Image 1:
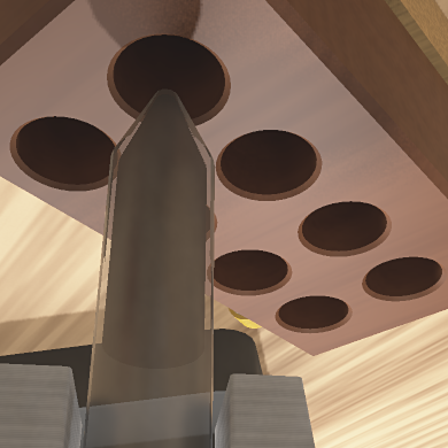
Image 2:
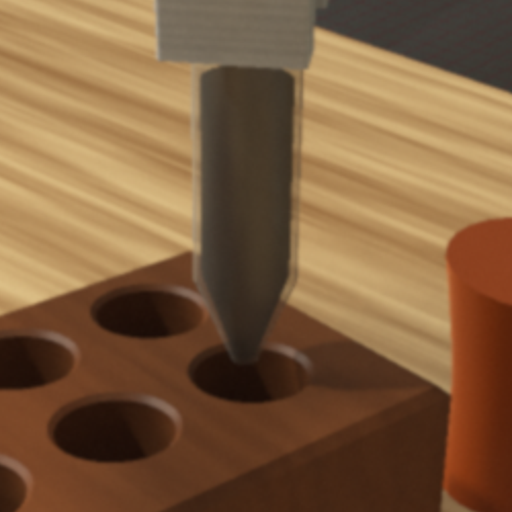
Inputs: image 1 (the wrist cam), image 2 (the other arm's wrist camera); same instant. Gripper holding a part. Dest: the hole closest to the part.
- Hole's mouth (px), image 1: (169, 85)
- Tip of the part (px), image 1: (166, 98)
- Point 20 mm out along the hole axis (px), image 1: (164, 181)
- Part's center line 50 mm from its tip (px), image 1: (151, 379)
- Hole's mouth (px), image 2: (250, 370)
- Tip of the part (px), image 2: (244, 358)
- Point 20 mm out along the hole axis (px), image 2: (252, 255)
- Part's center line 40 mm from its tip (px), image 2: (247, 114)
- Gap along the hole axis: 1.9 mm
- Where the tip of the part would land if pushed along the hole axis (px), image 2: (244, 369)
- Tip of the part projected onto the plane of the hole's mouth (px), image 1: (167, 89)
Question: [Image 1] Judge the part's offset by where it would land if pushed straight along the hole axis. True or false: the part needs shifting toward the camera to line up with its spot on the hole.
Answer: True
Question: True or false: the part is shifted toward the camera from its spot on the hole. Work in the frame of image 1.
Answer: False
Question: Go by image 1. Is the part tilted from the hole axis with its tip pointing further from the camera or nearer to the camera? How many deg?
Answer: 0.0°
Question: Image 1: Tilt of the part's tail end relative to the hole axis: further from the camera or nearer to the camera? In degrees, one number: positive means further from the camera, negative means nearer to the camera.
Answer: 0.0
